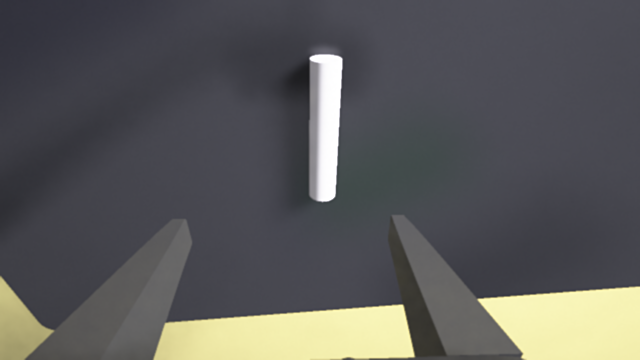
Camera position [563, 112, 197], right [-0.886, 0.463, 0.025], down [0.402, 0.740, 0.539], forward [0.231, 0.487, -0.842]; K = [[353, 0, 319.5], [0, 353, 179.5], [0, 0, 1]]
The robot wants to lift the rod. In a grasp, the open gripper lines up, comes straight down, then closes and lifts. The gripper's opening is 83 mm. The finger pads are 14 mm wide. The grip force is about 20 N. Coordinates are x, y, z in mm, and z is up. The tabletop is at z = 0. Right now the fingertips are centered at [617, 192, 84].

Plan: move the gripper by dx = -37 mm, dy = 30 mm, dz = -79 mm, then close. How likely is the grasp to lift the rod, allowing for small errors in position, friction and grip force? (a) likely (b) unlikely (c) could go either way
a

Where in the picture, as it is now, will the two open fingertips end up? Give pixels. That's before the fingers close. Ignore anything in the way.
[304, 156] and [437, 154]

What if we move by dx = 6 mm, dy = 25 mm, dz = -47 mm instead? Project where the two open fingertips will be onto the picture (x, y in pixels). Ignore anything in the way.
[233, 209] and [380, 207]

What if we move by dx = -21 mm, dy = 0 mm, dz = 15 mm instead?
[223, 236] and [450, 232]

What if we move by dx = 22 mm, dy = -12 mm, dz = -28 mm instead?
[152, 191] and [326, 188]

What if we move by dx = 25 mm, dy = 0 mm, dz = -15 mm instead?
[155, 228] and [333, 225]

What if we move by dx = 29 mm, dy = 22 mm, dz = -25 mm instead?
[186, 247] and [344, 244]

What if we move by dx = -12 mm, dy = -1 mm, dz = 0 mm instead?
[210, 217] and [415, 213]

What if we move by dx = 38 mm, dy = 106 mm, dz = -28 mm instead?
[259, 332] and [386, 329]

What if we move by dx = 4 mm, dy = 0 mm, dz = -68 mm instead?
[217, 155] and [360, 153]
